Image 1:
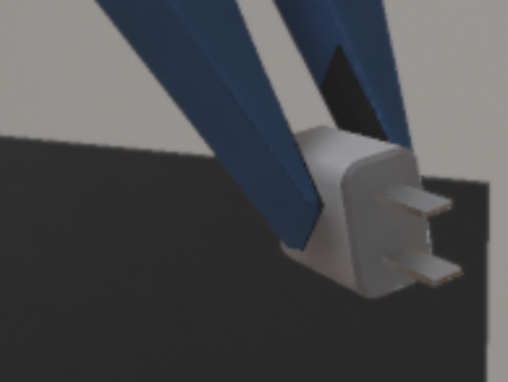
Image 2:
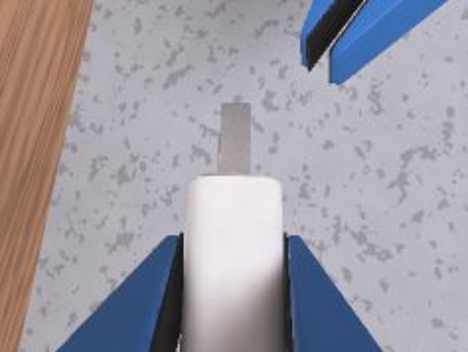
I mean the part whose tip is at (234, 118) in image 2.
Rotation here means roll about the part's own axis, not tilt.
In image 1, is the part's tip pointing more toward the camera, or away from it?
Toward

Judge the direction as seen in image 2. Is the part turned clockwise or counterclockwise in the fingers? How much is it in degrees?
5.9° clockwise

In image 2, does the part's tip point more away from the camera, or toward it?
Away

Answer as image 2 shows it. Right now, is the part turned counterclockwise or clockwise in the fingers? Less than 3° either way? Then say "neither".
Clockwise
